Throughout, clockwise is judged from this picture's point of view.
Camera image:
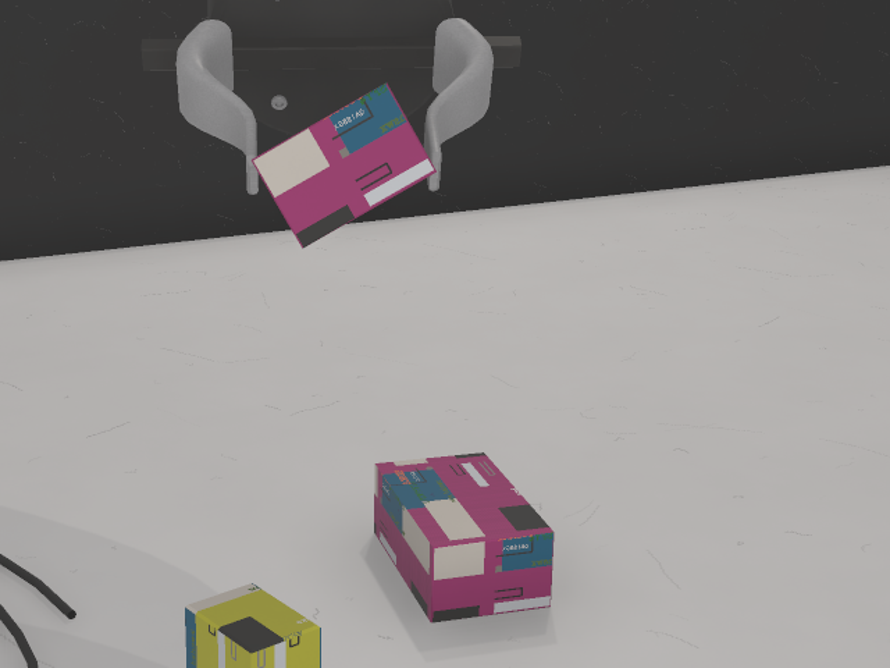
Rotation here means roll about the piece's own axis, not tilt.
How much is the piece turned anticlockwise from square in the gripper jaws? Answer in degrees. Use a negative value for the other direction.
29
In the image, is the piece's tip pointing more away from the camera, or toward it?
Toward
